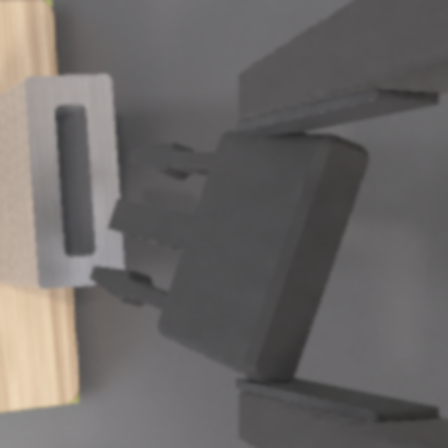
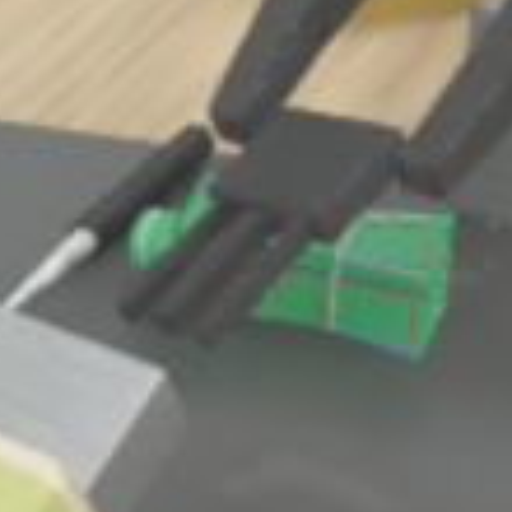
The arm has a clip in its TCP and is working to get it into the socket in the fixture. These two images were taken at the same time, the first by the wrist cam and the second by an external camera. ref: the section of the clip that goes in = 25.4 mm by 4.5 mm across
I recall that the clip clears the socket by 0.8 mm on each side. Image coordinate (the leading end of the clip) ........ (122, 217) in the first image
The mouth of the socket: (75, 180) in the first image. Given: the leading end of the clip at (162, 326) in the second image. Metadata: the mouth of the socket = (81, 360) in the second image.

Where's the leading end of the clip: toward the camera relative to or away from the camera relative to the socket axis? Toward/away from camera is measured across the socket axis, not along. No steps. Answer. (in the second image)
toward
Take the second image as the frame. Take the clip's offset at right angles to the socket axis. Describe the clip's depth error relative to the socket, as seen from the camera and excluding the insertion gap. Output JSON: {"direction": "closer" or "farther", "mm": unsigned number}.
{"direction": "closer", "mm": 0.9}
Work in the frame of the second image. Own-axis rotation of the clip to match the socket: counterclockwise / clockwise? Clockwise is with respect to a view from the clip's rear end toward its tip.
counterclockwise
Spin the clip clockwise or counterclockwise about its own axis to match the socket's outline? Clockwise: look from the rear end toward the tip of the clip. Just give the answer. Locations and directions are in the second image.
counterclockwise
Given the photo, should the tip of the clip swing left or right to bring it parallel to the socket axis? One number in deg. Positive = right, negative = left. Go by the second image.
9
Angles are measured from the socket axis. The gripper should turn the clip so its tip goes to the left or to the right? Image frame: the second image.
So the tip goes to the right.
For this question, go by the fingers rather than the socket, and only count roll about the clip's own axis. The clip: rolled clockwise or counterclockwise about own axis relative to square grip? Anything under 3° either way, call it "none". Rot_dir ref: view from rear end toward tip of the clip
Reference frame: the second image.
clockwise
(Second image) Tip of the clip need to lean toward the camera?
Yes
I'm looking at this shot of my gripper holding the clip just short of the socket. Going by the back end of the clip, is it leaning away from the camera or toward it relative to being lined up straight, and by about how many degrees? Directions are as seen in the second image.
Toward the camera, 2°
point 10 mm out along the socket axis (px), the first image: (96, 176)
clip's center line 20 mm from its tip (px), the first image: (186, 232)
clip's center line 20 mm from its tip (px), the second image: (242, 241)
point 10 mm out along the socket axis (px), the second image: (114, 311)
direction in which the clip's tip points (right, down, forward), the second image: [-0.68, 0.70, -0.21]
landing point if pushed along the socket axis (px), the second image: (123, 385)
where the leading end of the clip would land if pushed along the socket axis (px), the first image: (95, 219)
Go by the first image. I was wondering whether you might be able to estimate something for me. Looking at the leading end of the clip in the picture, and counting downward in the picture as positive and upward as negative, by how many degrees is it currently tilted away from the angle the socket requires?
-9°
